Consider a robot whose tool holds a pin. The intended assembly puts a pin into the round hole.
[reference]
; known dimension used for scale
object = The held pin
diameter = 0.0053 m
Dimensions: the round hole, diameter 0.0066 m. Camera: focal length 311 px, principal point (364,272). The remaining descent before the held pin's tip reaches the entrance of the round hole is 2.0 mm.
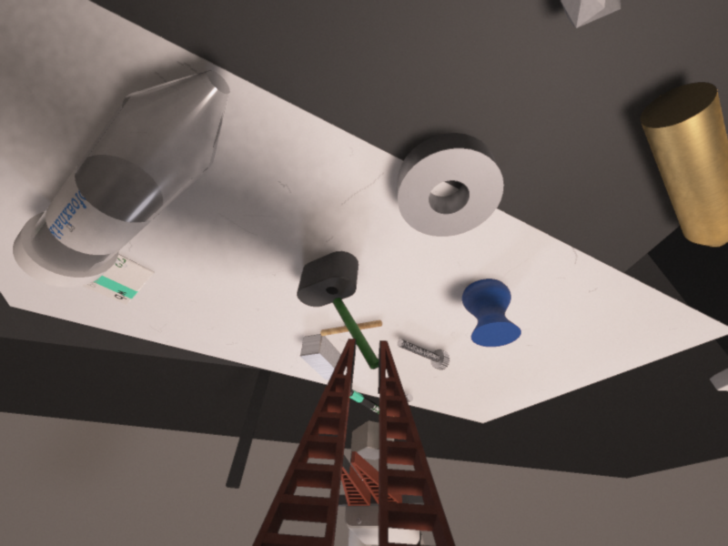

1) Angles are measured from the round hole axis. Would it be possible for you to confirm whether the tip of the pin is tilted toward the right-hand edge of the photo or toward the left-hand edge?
It is tilted toward the left-hand edge.
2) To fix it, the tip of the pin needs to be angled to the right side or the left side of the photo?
It needs to be angled to the right side.
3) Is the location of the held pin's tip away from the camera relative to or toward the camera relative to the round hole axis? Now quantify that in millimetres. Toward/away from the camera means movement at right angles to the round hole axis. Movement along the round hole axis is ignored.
4.8 mm away
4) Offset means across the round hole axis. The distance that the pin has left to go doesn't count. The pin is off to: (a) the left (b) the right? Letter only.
b
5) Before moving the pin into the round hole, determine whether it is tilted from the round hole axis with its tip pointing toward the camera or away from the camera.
Away
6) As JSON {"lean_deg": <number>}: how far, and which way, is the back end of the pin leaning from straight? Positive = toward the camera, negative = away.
{"lean_deg": 6}
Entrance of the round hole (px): (332,290)
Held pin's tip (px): (336,300)
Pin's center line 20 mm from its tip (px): (353,329)
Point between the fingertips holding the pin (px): (367,346)
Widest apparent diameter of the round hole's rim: 13 px
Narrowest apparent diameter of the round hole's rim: 8 px
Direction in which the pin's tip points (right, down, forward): [-0.47, -0.65, 0.60]
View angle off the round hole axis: 52°
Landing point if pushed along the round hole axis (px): (336,297)
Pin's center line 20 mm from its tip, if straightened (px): (331,333)
